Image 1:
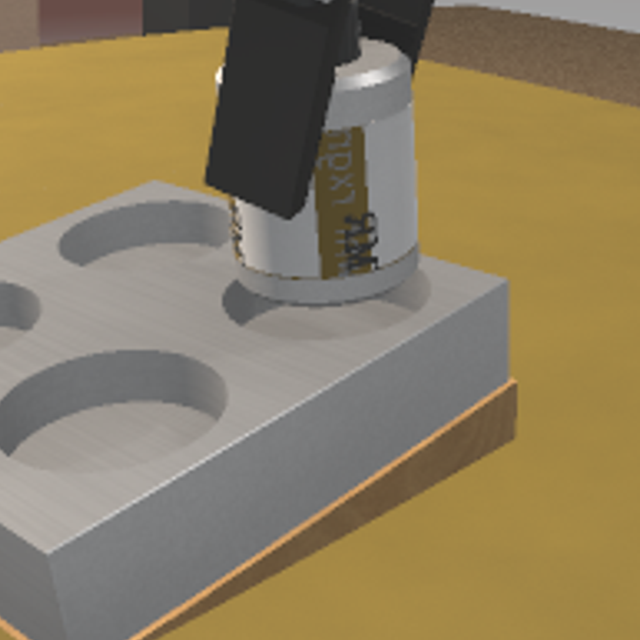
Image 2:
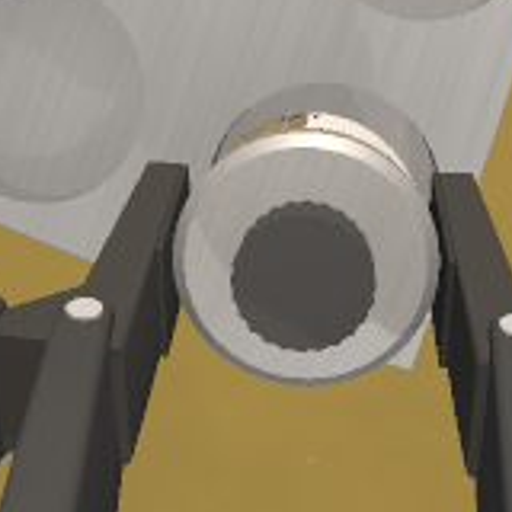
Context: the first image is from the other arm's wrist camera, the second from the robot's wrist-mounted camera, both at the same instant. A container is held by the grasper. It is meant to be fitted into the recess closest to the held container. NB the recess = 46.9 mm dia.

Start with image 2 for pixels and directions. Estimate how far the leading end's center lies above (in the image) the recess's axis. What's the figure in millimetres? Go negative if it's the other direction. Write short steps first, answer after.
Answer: Leading end at (311, 212), recess at (323, 198)
Gap along the axis ≈ 6.2 mm
Pushed straight in, it lands at (312, 207)
Its miss has a component of 8.7 px toward the bottom of the picture
Scale that way ≈ 4.88 px/mm
Offset = 8.7 / 4.88 = 1.8 mm
Answer: -1.8

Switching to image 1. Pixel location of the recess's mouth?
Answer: (326, 291)

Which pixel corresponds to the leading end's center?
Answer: (327, 271)

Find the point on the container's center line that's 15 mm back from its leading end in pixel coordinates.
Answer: (323, 207)

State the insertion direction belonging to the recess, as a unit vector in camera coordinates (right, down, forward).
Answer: [0.06, 0.90, 0.44]

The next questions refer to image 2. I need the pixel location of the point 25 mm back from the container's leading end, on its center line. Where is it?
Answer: (308, 236)

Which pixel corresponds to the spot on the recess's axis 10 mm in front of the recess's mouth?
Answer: (323, 206)

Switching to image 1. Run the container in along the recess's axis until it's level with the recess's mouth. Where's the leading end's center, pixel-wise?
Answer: (329, 296)

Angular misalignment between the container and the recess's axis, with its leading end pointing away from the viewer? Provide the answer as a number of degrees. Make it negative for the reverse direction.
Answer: 0
